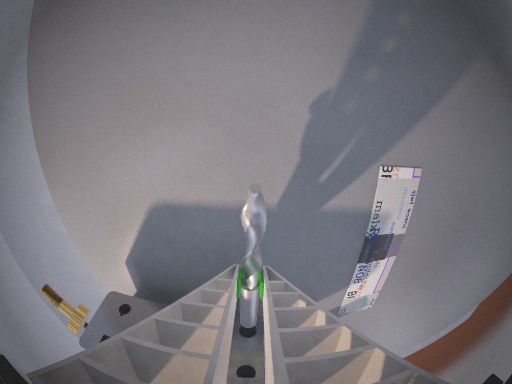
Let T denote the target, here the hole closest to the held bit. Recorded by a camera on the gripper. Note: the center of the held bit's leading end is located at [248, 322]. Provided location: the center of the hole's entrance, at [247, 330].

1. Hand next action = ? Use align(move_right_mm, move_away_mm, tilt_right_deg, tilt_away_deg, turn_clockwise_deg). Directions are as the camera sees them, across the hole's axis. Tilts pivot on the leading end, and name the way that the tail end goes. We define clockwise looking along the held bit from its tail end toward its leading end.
align(0.0, -3.0, -1, 1, 0)
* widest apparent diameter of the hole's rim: 18 px
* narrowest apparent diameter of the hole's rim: 14 px
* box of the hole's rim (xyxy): [238, 323, 256, 337]
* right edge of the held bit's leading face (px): [254, 322]
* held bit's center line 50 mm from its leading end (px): [250, 277]
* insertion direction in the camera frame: [-0.04, 0.93, 0.37]
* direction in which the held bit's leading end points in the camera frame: [-0.05, 0.92, 0.39]
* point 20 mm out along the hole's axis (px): [248, 317]
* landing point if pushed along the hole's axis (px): [247, 327]
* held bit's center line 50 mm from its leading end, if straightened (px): [249, 276]
